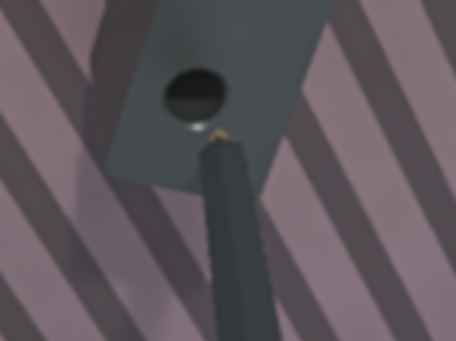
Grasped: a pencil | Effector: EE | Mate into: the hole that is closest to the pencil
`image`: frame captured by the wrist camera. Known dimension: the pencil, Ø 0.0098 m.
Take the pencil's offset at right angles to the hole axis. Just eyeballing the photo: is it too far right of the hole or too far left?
It's too far right.
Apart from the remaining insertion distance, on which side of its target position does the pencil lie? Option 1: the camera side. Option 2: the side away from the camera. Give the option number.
2
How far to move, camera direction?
7.2 mm toward the camera.
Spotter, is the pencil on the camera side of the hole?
No
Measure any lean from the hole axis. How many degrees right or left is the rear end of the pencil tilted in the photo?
5° left.
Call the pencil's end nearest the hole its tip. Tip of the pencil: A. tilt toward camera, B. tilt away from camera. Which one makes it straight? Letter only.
A
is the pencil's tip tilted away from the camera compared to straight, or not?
yes
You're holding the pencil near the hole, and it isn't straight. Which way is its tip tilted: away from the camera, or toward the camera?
away
